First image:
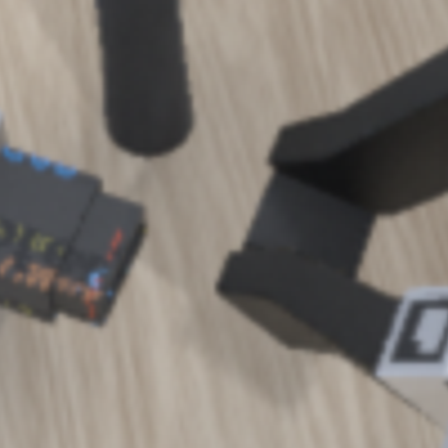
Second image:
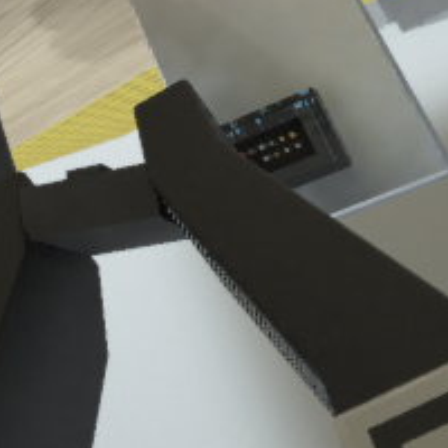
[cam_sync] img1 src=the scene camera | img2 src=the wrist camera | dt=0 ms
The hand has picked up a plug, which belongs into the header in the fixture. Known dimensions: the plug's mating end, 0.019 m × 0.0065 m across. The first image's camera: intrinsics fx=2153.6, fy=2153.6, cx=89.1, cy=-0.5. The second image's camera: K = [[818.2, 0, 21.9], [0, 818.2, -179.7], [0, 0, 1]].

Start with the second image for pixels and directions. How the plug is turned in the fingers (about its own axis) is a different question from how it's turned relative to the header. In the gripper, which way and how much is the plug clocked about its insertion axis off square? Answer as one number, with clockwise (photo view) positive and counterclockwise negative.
16°
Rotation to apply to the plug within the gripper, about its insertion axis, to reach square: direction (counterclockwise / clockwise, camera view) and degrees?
counterclockwise, 16°
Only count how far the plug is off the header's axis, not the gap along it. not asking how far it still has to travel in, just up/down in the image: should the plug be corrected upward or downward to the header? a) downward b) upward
b
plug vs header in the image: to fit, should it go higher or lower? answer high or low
high
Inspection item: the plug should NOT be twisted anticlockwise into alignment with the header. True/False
False
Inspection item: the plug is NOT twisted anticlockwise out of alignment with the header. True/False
True
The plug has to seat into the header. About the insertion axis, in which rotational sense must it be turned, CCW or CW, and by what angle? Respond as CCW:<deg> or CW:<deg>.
CCW:10
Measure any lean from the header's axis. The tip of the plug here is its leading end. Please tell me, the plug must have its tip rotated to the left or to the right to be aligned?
To the left.
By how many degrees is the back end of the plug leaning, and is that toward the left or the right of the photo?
6°, toward the left.
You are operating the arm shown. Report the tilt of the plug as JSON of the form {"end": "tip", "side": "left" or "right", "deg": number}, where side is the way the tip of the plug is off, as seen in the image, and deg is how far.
{"end": "tip", "side": "right", "deg": 6}
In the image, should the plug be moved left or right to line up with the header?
Right
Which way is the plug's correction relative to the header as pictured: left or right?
Right
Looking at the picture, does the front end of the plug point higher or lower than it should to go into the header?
lower
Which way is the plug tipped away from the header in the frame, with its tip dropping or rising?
dropping
